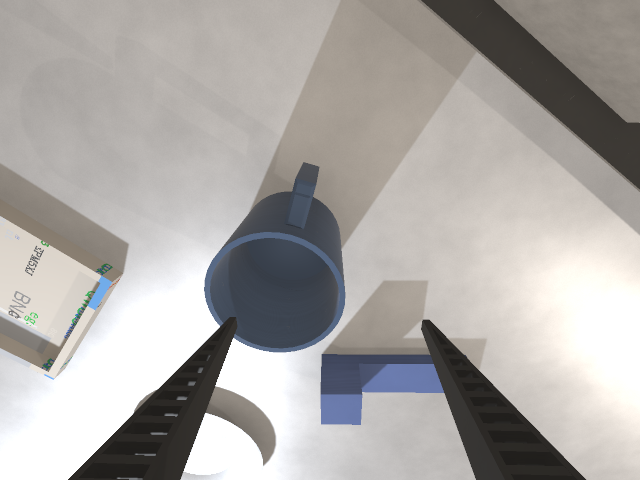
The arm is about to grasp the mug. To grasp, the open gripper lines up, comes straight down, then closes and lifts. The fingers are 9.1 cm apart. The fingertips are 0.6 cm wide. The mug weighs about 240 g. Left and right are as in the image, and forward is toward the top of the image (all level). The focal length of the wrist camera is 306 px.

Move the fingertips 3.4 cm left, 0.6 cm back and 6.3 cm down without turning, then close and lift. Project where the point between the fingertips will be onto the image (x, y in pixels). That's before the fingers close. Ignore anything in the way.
(280, 270)

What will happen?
It's held firmly, and lifts cleanly.

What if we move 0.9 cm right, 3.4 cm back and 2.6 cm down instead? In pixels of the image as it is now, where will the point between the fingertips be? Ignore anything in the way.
(342, 342)

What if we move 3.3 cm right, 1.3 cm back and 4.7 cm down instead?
(378, 294)
